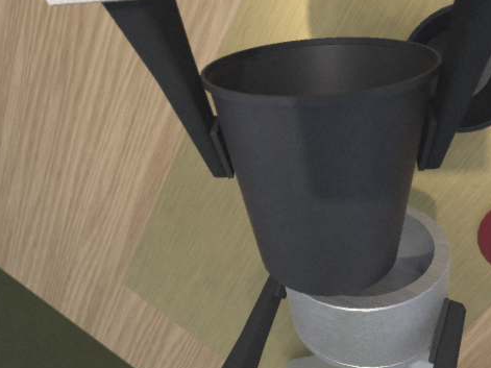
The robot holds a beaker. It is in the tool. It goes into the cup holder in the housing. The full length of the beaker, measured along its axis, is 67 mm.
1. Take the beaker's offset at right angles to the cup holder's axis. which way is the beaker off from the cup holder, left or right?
left
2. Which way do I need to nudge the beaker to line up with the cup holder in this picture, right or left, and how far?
Right, 12.2 mm
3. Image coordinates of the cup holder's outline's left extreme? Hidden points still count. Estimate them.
(293, 250)
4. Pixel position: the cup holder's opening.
(361, 243)
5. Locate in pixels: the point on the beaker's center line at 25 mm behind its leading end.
(325, 186)
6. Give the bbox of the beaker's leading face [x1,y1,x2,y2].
[261, 205, 397, 295]
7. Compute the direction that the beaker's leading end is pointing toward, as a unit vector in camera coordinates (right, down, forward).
[0.07, 0.87, 0.49]
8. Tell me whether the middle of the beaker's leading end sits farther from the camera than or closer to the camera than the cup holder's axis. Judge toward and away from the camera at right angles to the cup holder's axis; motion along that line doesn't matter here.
Closer
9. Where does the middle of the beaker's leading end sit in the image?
(328, 244)
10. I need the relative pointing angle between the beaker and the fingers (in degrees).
22
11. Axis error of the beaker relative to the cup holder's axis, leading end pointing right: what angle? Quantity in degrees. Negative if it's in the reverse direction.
-4
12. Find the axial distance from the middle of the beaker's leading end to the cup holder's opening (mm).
3.6
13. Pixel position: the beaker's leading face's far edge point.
(326, 205)
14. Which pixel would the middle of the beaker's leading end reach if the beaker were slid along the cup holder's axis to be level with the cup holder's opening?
(329, 251)
